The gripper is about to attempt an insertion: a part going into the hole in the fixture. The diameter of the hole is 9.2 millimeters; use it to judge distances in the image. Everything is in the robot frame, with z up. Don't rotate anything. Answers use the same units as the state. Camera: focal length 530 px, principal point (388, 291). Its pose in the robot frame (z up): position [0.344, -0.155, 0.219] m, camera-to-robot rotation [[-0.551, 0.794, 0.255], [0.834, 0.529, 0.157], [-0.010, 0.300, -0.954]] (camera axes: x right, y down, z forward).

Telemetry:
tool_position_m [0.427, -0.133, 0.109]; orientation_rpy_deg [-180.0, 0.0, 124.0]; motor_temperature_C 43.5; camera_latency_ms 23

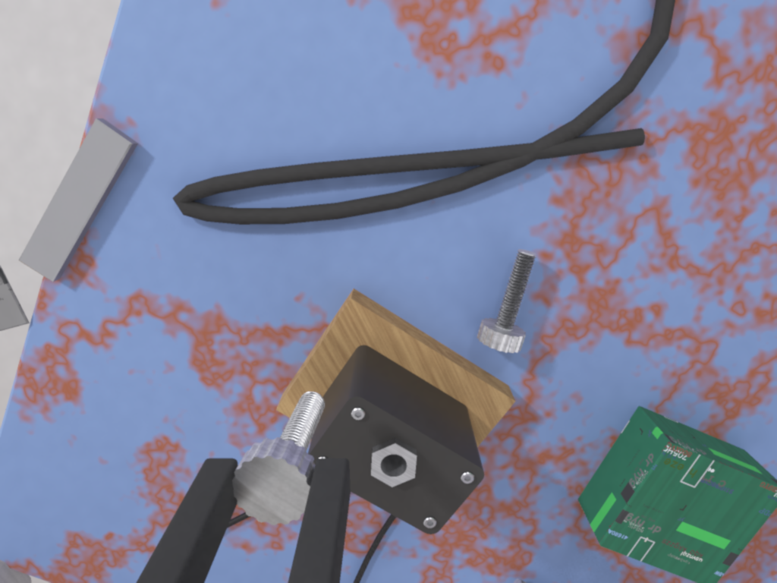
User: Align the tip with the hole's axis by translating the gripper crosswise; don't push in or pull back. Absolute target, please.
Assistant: [0.440, -0.095, 0.109]

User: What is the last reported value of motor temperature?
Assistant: 43.5 C
